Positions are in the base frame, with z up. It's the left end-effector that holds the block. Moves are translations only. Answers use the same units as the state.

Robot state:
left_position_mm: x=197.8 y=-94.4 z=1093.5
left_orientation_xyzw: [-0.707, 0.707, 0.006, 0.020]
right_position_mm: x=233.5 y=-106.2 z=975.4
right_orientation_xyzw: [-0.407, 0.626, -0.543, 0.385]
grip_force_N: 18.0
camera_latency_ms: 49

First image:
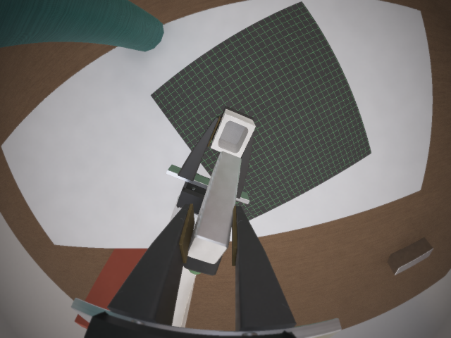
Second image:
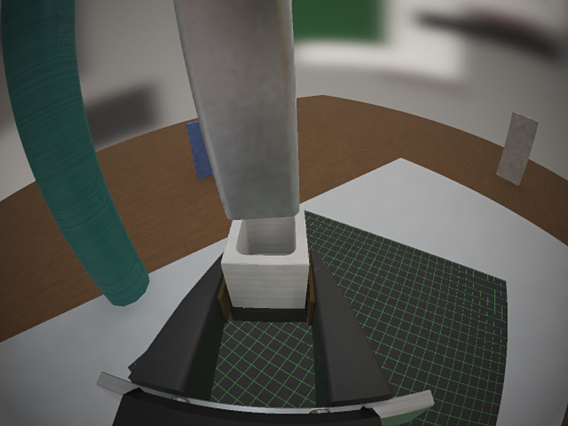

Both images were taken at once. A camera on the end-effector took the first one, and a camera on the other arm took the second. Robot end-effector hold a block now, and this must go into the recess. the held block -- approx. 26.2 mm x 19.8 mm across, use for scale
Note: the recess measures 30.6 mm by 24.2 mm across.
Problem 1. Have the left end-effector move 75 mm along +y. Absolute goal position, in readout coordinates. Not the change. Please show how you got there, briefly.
Now at x=197.8 y=-94.4 z=1093.5
Move by x=0.0 y=75.0 z=0.0
x: 197.8 + 0.0 = 197.8
y: -94.4 + 75.0 = -19.4
z: 1093.5 + 0.0 = 1093.5
=> x=197.8 y=-19.4 z=1093.5
